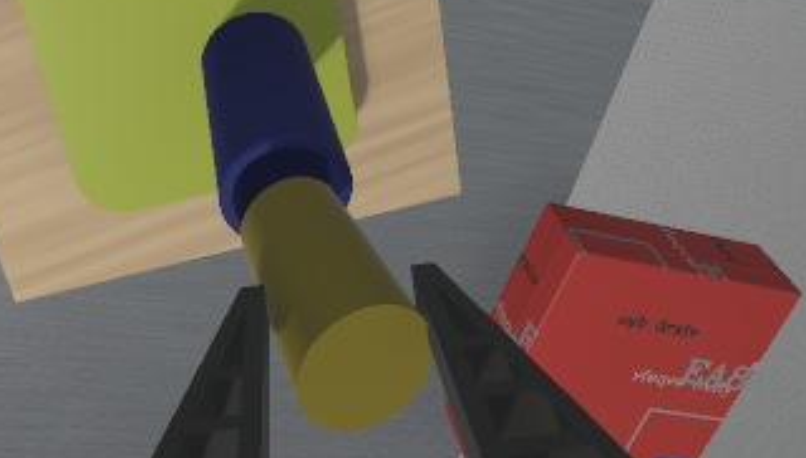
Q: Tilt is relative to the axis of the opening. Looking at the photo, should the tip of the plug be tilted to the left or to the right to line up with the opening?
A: To the right.

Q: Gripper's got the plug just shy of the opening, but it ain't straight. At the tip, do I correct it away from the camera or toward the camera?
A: Toward

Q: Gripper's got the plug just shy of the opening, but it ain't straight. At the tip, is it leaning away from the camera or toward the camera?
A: Away
